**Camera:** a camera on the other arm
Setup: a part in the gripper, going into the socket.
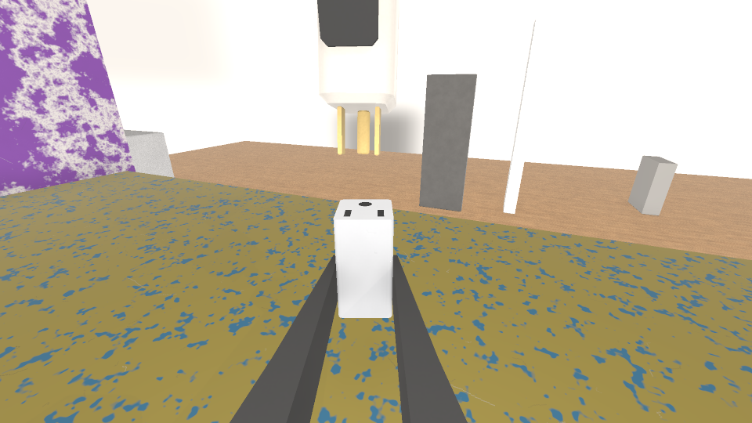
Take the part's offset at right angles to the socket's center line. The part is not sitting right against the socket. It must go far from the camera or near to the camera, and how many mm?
Far from the camera, by 2.7 mm.
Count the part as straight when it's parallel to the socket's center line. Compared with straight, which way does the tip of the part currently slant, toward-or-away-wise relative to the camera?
Toward the camera
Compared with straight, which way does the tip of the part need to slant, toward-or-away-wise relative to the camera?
Away from the camera
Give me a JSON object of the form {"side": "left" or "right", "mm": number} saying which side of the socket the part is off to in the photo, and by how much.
{"side": "left", "mm": 1.0}
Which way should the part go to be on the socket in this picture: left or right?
right
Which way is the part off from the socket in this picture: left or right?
left
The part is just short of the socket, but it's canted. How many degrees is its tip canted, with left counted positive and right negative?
+2°
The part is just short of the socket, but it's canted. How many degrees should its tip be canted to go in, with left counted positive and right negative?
-2°
